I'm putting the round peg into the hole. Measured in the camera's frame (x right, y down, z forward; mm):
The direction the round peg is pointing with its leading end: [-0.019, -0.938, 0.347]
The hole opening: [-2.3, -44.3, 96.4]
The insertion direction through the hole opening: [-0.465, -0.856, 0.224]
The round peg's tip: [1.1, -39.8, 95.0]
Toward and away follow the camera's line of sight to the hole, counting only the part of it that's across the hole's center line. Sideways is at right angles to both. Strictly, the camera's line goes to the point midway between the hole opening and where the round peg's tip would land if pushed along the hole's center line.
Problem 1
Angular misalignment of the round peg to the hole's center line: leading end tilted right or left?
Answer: Right

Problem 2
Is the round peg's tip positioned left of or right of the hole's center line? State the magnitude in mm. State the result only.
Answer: Right, 1 mm

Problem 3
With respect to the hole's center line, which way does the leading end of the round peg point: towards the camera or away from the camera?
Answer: Away
